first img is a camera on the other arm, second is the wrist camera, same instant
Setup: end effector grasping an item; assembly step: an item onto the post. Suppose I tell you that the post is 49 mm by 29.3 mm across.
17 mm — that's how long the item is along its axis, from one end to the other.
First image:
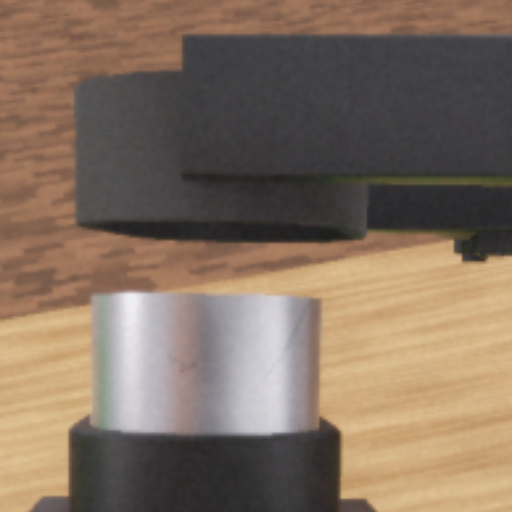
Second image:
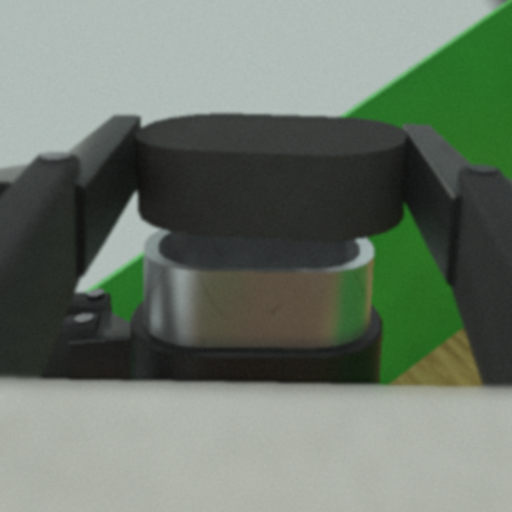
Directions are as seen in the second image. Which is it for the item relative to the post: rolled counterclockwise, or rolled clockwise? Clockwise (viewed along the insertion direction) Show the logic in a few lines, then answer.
Across its leading end, its midline runs from (144, 203) to (404, 215)
Matched to the post, that would run from (138, 211) to (402, 207)
So it's rolled about 12° clockwise
Answer: Clockwise

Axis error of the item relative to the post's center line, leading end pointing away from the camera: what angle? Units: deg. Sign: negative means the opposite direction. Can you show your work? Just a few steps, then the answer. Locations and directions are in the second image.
If it were straight, the item would be seen about 72° from end-on
It's seen about 72° from end-on
Its back end leans 72 - 72 = 0°
Answer: 0

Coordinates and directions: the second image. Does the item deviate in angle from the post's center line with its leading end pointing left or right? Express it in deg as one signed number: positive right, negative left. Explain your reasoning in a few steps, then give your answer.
Leading end at (271, 209)
10 mm back along its center line: (271, 163)
If it were straight, that would be at (273, 163)
The difference has a component of 1.8 px left
At about 4.86 px/mm, that's 1.8 / 4.86 = 0.4 mm
Its back end leans asin(0.4 / 10) = 2° that way, so its leading end points right
Answer: +2

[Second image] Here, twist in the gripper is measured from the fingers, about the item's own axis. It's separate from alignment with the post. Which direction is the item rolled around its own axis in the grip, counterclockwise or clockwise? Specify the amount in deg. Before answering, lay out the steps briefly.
Across its leading end, its midline runs from (144, 203) to (404, 215)
Square in the fingers, that would run from (139, 210) to (402, 208)
So it's rolled about 10° clockwise
Answer: Clockwise, 10°

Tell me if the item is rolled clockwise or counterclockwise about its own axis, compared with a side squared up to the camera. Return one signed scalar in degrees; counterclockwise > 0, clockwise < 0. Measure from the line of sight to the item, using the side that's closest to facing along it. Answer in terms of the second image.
-11

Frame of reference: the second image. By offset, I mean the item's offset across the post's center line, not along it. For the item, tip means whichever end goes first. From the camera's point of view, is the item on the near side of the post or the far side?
The near side.
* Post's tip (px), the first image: (206, 300)
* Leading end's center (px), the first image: (231, 233)
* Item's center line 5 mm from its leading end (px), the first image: (231, 196)
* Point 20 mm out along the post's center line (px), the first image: (208, 149)
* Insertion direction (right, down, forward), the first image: [-0.01, 0.99, 0.13]
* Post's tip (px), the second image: (259, 245)
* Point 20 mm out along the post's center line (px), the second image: (262, 155)
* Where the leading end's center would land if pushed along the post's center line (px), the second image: (270, 251)
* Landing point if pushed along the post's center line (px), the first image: (230, 301)

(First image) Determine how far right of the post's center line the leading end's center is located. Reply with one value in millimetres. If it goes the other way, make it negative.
+3.3
